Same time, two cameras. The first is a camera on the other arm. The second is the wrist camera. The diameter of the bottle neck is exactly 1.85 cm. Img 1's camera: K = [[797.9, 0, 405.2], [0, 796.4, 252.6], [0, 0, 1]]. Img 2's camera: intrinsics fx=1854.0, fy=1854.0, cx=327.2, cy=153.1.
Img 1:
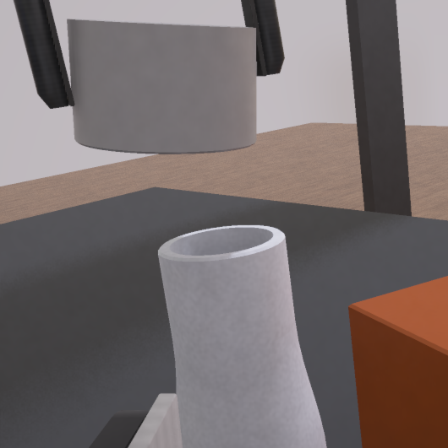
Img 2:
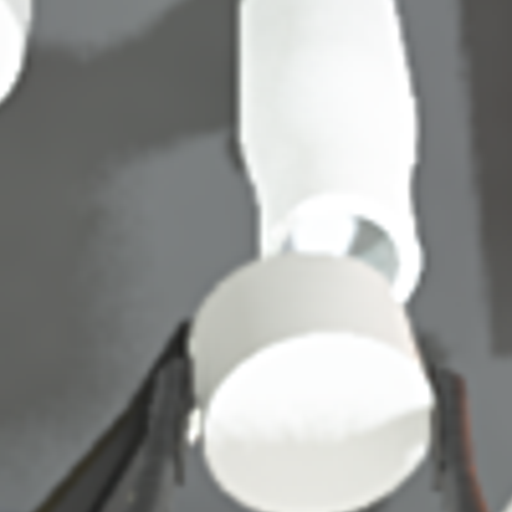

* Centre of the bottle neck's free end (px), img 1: (221, 240)
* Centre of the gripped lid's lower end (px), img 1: (168, 140)
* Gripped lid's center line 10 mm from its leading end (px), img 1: (165, 67)
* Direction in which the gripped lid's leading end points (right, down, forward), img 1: [-0.05, 0.96, 0.27]
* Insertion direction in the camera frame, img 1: [0.07, 0.96, 0.28]
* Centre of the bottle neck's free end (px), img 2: (339, 265)
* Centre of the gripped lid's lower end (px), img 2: (298, 339)
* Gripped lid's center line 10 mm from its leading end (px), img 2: (311, 395)
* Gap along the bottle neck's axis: 15.5 mm
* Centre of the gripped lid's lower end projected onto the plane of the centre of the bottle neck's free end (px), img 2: (294, 265)
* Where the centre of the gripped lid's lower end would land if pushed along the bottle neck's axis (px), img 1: (185, 247)
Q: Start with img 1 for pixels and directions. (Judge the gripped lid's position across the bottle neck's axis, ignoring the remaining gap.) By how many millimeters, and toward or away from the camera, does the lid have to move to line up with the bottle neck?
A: 1.0 mm away from the camera.
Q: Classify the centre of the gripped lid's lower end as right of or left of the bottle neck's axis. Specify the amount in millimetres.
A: 5.3 mm left
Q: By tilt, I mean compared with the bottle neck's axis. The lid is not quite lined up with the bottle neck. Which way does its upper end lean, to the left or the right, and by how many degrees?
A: To the right, 7°
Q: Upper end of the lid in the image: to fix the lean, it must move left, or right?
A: left
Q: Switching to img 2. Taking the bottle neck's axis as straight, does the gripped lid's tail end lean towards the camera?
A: No
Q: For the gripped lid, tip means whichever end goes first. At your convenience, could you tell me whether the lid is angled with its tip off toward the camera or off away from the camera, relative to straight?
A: Toward
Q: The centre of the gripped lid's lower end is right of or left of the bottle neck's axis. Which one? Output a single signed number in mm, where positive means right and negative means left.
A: -5.4
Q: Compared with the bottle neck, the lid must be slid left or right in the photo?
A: Right
